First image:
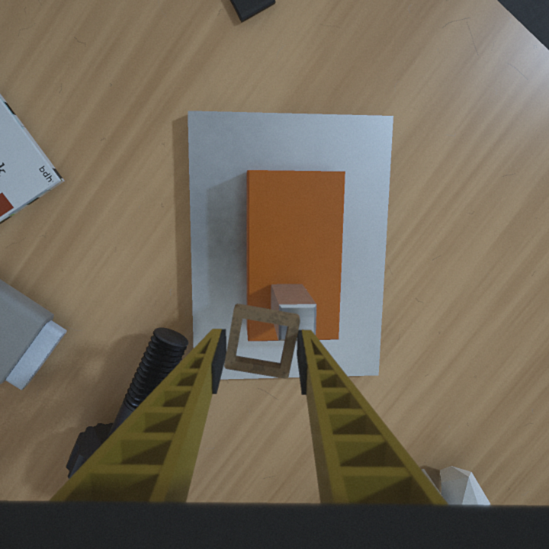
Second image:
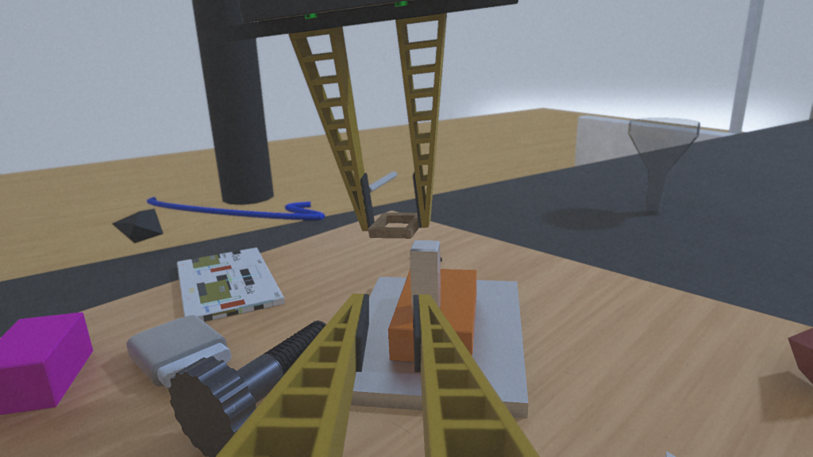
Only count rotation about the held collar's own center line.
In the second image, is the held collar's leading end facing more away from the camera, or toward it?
Away
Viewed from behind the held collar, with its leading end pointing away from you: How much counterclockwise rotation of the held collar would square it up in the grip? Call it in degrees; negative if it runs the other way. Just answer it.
9.6
